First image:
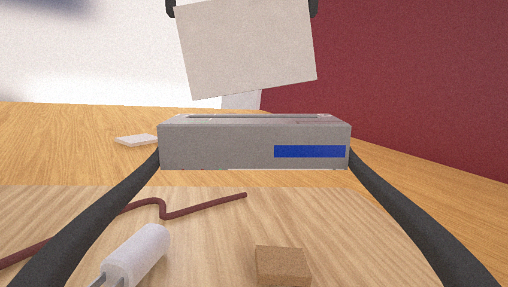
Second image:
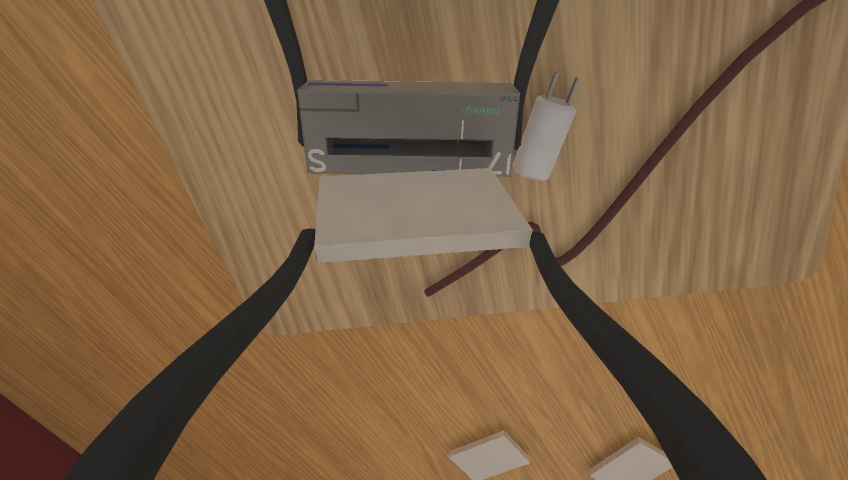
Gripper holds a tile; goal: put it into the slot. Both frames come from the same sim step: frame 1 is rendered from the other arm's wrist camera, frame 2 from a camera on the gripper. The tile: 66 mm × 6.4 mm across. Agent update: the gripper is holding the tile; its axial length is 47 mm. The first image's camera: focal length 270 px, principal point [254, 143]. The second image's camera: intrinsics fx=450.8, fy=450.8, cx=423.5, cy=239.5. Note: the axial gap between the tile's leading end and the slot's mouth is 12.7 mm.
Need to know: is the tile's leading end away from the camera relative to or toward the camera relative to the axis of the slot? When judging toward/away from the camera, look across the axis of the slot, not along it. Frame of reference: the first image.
away
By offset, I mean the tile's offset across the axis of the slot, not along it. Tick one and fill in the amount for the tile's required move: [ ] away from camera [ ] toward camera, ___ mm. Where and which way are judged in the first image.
Toward camera, 8.4 mm
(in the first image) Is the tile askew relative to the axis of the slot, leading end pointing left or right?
right
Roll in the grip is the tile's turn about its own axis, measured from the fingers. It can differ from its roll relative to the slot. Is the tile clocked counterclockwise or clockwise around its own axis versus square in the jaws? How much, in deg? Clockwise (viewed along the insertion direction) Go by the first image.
0°
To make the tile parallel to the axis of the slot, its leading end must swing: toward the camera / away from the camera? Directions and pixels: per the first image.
away
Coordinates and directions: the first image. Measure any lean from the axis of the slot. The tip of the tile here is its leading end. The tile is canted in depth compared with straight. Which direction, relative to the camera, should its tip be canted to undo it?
Away from the camera
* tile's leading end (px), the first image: [254, 90]
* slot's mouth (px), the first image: [253, 116]
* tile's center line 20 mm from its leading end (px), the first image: [248, 51]
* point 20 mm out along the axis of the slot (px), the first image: [253, 76]
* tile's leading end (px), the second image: [407, 179]
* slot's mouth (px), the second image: [409, 148]
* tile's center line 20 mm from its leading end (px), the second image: [414, 204]
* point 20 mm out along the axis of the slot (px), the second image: [407, 165]
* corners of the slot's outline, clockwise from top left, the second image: [326, 138], [492, 141], [491, 157], [327, 155]
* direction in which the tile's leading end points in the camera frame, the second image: [-0.16, -0.54, 0.82]
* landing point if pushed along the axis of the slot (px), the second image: [408, 167]
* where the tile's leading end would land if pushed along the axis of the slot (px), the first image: [254, 114]
